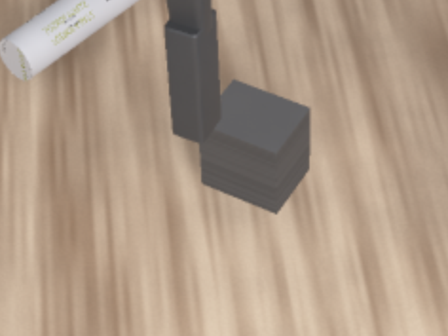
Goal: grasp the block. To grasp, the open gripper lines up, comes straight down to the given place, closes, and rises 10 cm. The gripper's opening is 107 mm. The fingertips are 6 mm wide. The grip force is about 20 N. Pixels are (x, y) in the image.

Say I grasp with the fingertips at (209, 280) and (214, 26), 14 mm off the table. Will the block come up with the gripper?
No.
